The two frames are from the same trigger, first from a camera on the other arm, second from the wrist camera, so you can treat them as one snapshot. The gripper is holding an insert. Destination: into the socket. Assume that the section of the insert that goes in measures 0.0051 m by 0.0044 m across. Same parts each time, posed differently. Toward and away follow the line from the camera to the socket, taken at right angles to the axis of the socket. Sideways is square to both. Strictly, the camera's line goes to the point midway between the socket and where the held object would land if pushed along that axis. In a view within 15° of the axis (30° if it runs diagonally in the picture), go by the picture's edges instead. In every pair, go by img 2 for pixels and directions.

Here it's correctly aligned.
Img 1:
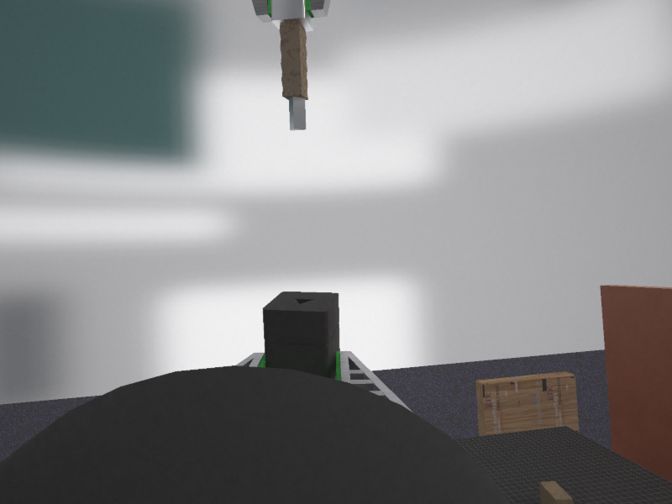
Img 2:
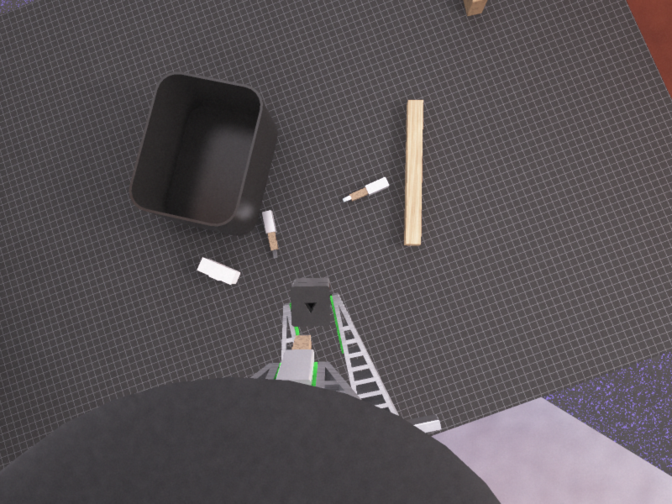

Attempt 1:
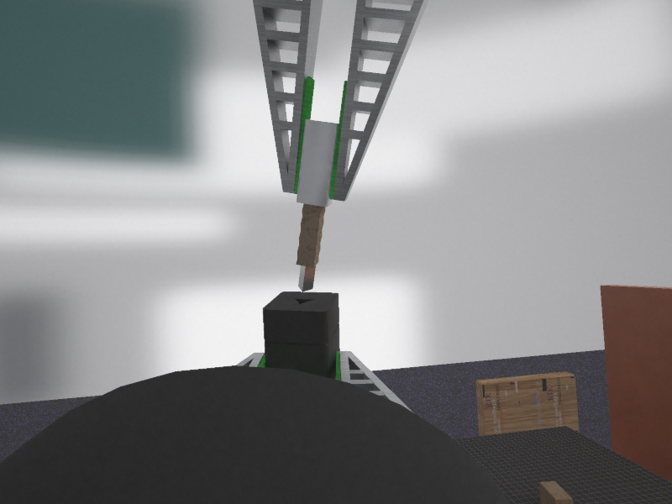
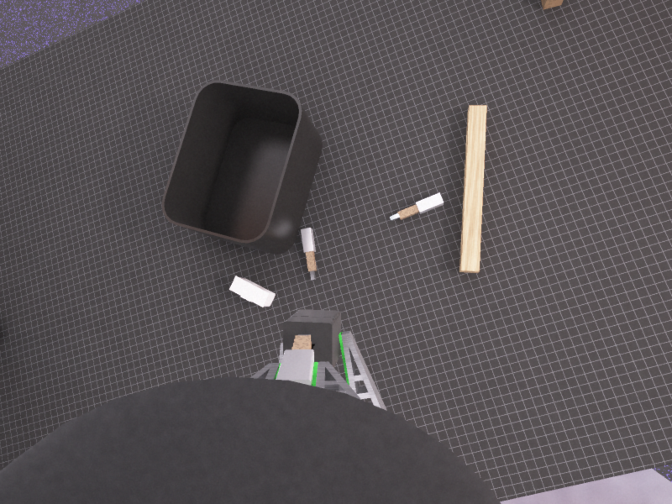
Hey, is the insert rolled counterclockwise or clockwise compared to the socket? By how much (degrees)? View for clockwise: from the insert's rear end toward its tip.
counterclockwise, 1 deg

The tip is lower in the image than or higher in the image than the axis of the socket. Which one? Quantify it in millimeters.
higher, 4.8 mm

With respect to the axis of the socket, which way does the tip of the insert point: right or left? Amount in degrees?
left, 9 deg

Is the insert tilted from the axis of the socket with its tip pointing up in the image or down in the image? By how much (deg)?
up, 3 deg

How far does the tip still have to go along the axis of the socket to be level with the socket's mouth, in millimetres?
2.5 mm

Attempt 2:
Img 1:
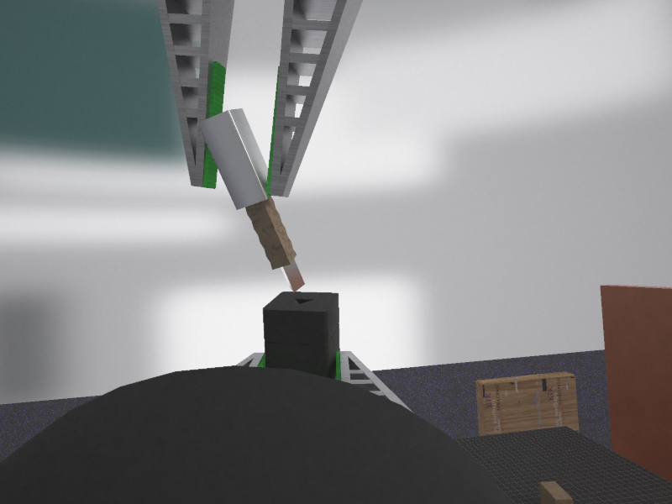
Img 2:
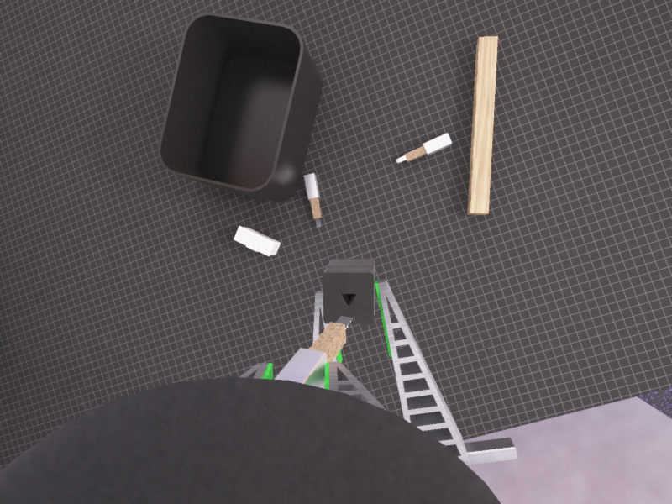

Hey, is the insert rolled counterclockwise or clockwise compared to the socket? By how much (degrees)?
0 deg

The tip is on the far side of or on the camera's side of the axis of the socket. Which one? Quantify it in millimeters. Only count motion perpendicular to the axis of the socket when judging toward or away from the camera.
far side, 6.5 mm

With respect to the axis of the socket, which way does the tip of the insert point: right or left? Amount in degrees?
right, 14 deg

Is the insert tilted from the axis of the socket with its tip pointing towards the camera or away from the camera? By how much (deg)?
towards, 16 deg

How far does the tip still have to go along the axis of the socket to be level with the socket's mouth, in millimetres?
5.7 mm

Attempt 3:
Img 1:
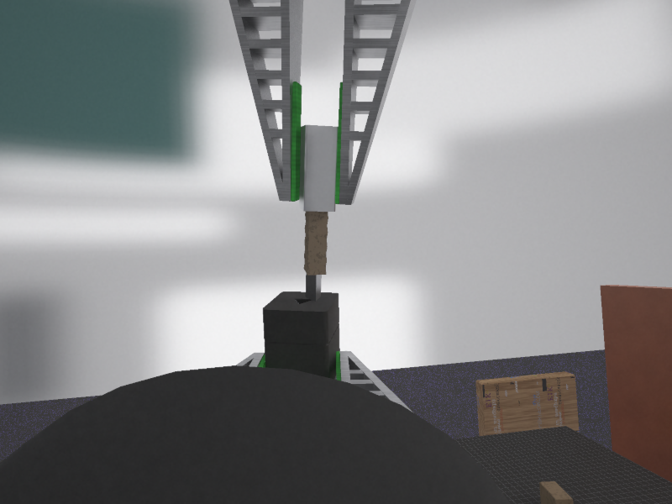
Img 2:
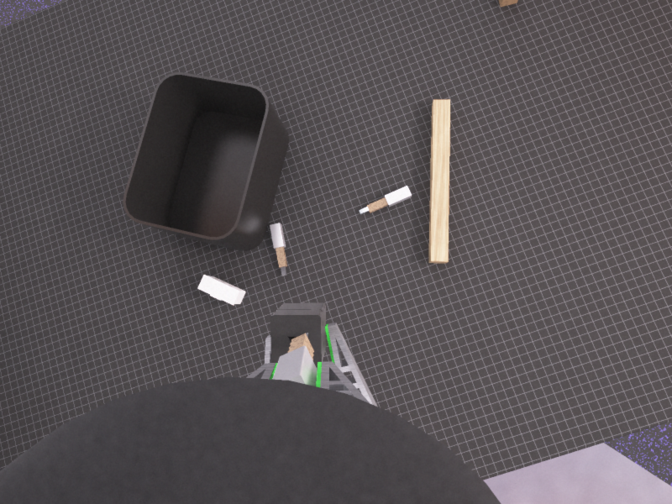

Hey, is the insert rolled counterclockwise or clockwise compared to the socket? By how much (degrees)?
counterclockwise, 23 deg

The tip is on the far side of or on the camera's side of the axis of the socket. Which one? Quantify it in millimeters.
camera's side, 2.8 mm

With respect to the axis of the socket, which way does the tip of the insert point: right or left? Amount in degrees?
left, 5 deg

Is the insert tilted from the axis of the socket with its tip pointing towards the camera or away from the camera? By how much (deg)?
0 deg

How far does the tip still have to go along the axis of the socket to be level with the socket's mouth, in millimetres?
0.3 mm
